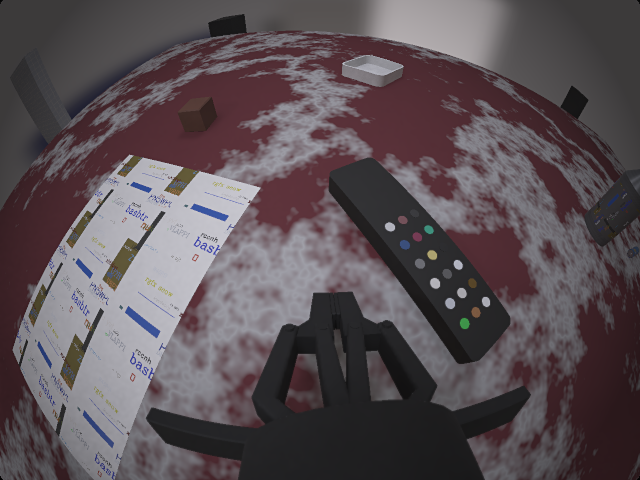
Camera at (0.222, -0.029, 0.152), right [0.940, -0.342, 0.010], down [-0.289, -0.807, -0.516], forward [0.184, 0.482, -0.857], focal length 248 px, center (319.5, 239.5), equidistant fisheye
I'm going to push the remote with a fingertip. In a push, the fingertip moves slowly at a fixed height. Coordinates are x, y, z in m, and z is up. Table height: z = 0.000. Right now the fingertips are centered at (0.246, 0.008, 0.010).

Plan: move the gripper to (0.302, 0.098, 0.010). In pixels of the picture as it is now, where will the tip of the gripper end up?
(355, 175)

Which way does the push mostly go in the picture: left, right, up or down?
up

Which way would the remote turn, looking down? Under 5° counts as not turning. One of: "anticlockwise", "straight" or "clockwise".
clockwise

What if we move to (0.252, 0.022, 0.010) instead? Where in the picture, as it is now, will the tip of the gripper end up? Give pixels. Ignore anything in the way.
(334, 276)

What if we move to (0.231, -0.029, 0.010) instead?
(331, 367)
